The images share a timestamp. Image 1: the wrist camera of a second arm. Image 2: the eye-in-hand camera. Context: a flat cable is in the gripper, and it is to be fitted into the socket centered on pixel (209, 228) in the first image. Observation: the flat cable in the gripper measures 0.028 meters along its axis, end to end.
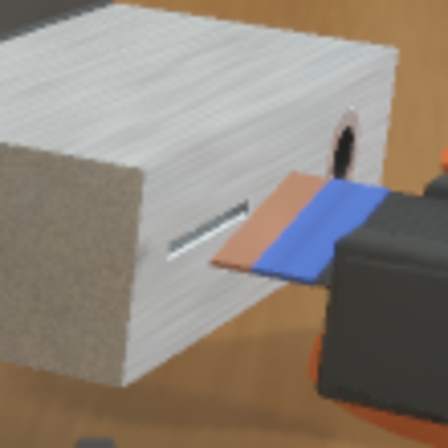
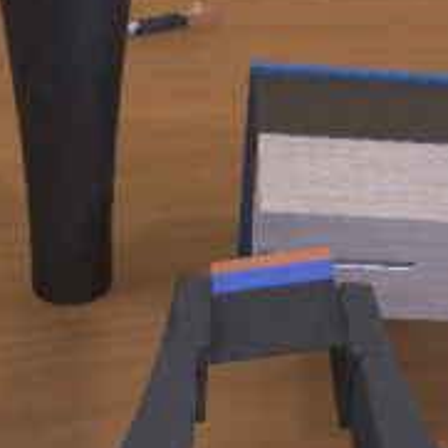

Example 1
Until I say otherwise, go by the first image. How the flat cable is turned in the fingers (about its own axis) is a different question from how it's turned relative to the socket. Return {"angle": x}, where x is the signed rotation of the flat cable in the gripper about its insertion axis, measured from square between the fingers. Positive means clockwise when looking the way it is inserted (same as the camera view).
{"angle": -12}
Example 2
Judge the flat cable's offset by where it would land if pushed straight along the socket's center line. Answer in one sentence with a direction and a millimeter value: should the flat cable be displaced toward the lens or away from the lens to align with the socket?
It should be displaced 19 mm away from the lens.
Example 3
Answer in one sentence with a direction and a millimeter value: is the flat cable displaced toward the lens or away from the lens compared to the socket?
It is displaced 19 mm toward the lens.
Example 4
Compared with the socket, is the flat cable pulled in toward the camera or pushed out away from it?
Pulled in
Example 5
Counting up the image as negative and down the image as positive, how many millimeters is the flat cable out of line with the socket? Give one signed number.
-2 mm
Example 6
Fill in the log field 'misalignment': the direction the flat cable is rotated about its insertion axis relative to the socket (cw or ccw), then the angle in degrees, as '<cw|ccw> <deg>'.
ccw 12
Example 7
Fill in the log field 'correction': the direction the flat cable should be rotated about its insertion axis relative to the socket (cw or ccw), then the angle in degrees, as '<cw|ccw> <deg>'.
cw 12
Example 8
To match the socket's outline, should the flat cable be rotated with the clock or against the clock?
with
